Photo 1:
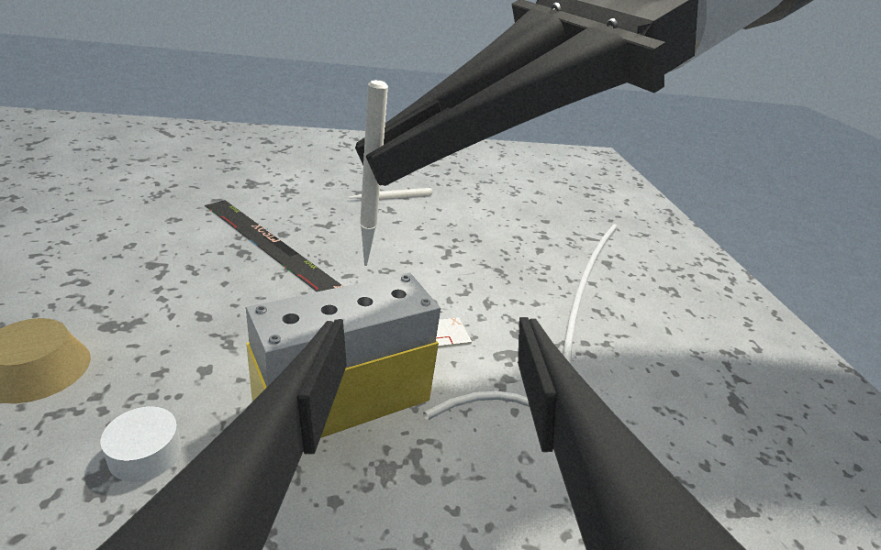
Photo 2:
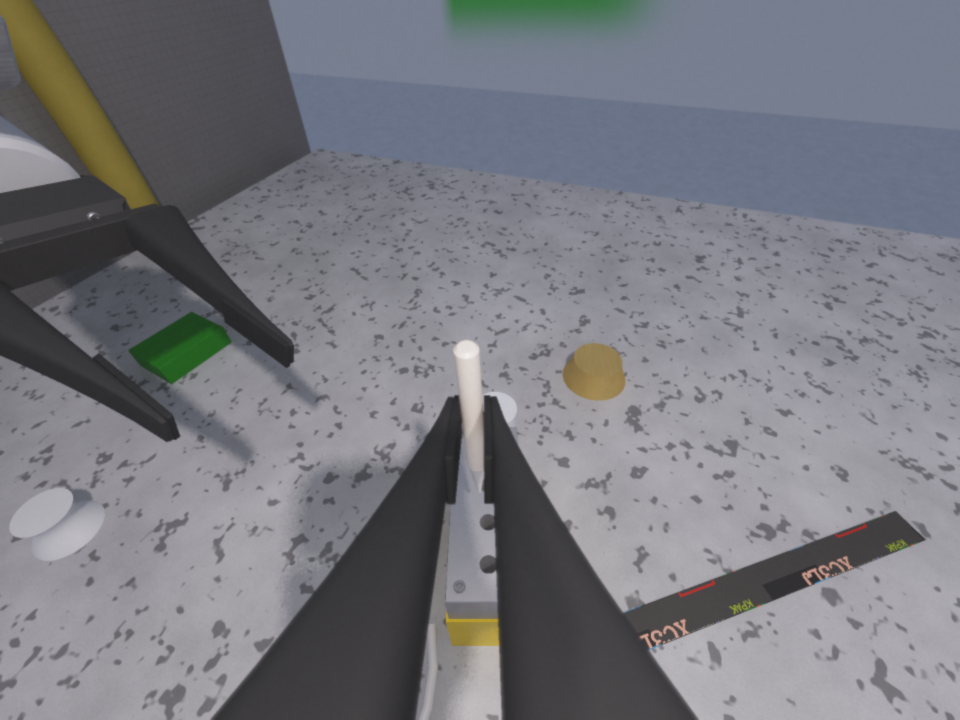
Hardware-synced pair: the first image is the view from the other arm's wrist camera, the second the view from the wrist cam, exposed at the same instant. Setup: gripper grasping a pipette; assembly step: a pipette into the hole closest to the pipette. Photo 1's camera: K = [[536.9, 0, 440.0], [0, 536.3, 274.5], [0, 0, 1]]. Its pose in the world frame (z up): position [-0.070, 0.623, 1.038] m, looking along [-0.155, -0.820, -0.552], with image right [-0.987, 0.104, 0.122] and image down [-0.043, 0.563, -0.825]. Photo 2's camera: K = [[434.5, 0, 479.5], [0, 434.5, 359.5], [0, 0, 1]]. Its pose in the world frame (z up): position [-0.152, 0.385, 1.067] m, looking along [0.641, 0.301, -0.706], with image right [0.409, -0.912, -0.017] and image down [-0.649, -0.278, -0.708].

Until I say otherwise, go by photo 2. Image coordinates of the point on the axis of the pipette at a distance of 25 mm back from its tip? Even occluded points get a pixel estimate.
(476, 456)
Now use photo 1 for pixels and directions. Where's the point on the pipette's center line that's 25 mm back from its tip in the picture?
(369, 215)
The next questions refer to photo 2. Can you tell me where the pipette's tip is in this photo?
(479, 491)
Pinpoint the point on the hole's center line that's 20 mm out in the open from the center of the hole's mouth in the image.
(488, 500)
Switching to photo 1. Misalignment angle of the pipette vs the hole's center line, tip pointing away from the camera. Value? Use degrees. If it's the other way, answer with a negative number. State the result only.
2
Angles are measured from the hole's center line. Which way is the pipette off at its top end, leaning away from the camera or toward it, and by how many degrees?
Toward the camera, 2°
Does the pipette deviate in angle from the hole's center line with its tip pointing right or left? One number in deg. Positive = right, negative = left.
-1
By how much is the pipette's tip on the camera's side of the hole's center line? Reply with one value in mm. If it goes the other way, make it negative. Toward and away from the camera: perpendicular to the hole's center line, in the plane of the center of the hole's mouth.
4.0
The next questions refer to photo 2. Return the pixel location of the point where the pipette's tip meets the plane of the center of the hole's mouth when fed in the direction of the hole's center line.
(480, 517)
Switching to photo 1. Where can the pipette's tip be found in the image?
(365, 265)
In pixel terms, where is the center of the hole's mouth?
(365, 301)
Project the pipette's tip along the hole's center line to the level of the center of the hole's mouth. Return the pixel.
(363, 306)
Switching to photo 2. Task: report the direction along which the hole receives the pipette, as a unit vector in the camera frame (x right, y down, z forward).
[0.02, 0.71, 0.71]
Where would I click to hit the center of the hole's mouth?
(488, 522)
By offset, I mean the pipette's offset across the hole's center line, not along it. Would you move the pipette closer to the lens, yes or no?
Yes
